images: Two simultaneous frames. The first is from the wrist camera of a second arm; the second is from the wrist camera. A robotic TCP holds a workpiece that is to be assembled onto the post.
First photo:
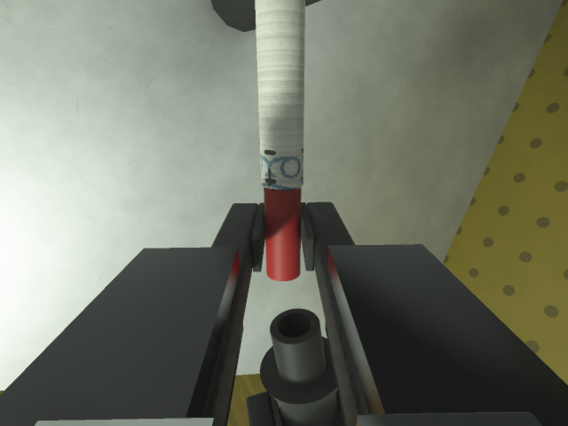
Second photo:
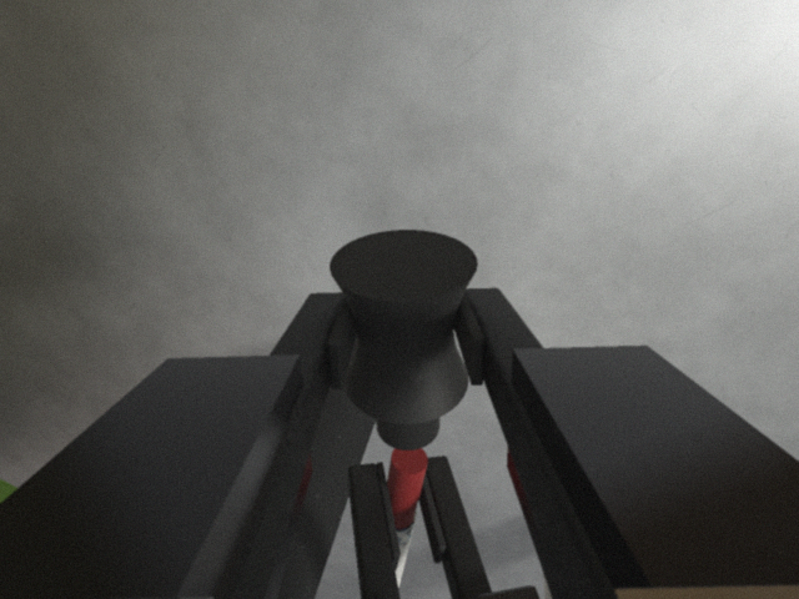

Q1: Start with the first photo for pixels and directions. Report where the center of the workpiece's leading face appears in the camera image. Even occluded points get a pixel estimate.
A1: (294,324)
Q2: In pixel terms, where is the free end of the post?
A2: (283,272)
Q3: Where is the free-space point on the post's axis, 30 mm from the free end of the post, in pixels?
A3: (284,336)
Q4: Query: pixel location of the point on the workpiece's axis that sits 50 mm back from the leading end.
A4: (310,412)
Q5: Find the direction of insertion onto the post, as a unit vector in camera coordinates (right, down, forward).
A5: [-0.01, -0.94, -0.33]
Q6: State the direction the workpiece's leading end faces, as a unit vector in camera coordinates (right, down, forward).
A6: [-0.15, -0.92, -0.36]
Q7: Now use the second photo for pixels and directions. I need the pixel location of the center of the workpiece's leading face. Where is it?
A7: (408,424)
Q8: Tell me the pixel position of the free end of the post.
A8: (409,458)
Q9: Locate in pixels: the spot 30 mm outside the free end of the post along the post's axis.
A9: (422,397)
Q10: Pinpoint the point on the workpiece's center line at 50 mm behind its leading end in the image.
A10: (404,291)
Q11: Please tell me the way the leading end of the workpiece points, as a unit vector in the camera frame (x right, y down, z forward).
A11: [0.03, 0.83, 0.55]
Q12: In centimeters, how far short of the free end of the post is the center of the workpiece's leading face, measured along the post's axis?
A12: 2.16 cm
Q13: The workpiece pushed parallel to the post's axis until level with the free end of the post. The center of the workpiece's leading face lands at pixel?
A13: (399,467)
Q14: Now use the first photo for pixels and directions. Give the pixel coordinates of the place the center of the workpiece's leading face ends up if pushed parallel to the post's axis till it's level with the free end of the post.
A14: (294,276)
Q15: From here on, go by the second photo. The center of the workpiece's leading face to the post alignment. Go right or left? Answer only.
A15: right
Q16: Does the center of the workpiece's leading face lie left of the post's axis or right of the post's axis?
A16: left
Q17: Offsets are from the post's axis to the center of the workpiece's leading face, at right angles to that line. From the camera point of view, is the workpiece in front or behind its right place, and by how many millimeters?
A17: In front, 4.5 mm
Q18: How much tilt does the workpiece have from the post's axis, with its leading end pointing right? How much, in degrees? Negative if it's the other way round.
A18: 8
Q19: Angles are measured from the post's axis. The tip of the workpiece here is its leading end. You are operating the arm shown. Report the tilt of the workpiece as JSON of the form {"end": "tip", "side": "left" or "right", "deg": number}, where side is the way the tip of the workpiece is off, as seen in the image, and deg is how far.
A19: {"end": "tip", "side": "right", "deg": 8}
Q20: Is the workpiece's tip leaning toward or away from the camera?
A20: It's leaning away from the camera.
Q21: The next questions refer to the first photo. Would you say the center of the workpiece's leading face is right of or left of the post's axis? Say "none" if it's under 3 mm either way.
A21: right
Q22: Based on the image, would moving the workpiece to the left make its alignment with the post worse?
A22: No
